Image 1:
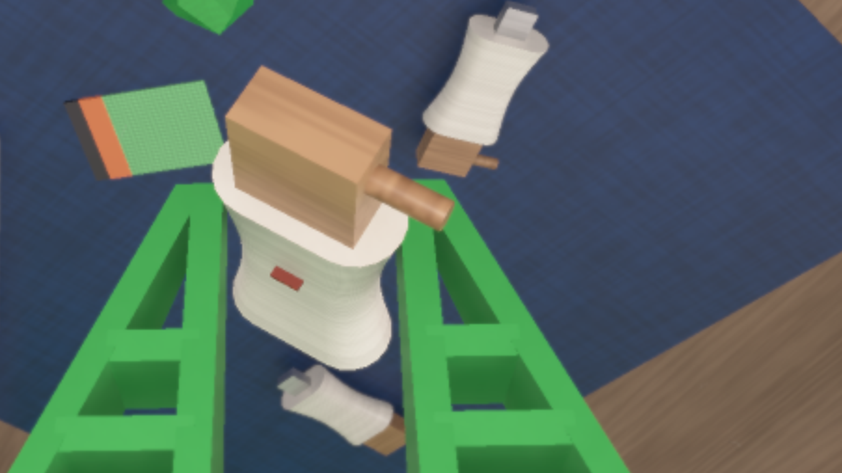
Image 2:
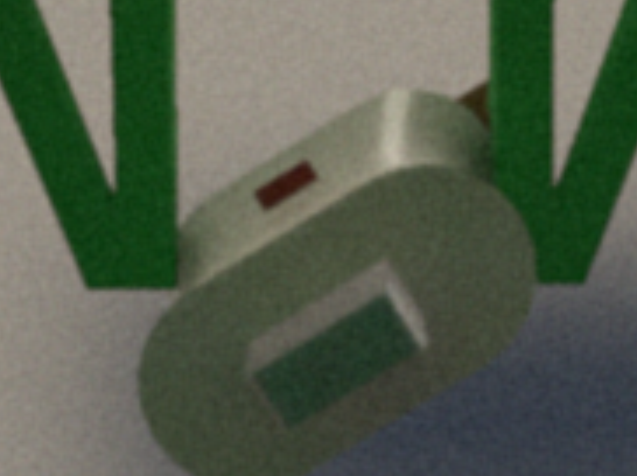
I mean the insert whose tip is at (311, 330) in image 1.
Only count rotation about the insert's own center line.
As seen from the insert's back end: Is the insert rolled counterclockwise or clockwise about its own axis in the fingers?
Clockwise

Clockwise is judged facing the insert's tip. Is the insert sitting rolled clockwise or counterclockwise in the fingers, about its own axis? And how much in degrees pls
Counterclockwise, 31°

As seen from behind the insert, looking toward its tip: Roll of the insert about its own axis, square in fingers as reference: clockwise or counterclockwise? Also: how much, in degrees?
Clockwise, 31°
